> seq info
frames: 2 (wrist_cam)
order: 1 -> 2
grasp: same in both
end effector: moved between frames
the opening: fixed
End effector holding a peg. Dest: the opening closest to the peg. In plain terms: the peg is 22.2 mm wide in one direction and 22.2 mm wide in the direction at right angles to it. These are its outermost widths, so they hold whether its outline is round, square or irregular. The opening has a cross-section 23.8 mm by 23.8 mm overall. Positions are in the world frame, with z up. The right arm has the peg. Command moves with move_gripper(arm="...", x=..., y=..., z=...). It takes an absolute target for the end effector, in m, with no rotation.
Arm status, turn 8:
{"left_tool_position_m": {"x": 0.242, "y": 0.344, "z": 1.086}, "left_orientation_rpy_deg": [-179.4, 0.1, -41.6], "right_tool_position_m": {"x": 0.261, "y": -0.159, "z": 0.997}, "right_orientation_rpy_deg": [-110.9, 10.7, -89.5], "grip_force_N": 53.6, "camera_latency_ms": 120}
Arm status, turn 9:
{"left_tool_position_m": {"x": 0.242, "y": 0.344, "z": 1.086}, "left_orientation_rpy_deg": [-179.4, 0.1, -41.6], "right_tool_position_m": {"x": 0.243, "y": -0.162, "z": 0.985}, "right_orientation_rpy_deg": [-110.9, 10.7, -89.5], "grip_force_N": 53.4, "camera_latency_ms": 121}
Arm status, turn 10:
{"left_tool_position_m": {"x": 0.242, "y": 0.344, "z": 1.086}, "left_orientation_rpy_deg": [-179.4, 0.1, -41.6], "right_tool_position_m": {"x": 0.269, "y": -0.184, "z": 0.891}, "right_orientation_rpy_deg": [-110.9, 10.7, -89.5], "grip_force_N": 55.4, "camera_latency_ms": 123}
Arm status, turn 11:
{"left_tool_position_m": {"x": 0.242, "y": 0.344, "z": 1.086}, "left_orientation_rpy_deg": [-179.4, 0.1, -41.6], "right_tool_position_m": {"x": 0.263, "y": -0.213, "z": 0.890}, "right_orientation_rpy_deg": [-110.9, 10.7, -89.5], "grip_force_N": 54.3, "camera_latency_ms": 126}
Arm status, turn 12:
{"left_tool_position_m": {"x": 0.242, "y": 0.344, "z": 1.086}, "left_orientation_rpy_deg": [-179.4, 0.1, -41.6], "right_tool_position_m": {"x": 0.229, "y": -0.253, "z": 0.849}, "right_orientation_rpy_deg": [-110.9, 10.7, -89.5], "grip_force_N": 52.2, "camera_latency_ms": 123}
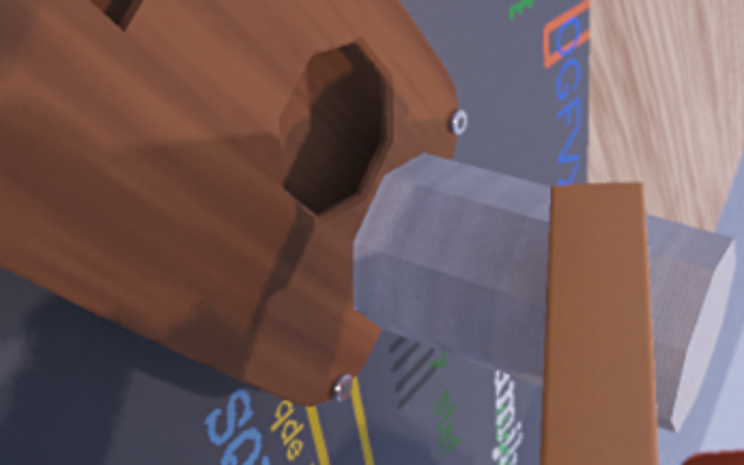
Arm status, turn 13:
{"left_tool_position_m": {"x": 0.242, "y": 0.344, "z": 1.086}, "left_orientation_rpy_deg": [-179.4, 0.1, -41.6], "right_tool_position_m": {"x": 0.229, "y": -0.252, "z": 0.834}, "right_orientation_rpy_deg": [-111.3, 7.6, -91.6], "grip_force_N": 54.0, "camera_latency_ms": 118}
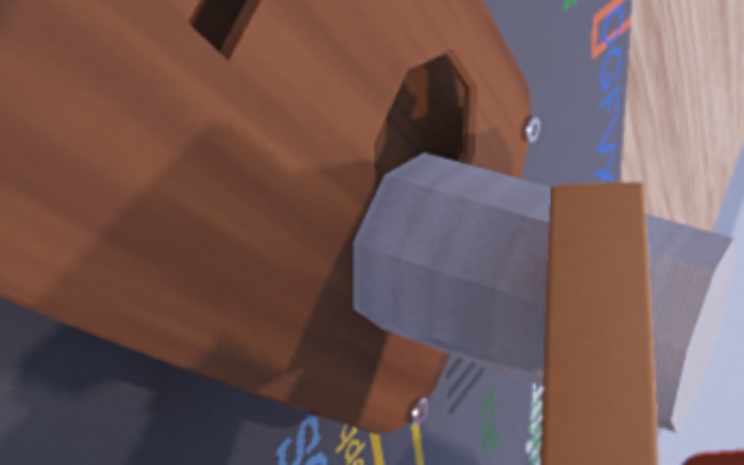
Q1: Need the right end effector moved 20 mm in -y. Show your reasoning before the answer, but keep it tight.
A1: Now at {"x": 0.229, "y": -0.252, "z": 0.834}
Move by {"x": 0.000, "y": -0.020, "z": 0.000}
x: 0.229 + 0.000 = 0.229
y: -0.252 - 0.020 = -0.272
z: 0.834 + 0.000 = 0.834
So: move_gripper(arm="right", x=0.229, y=-0.272, z=0.834)
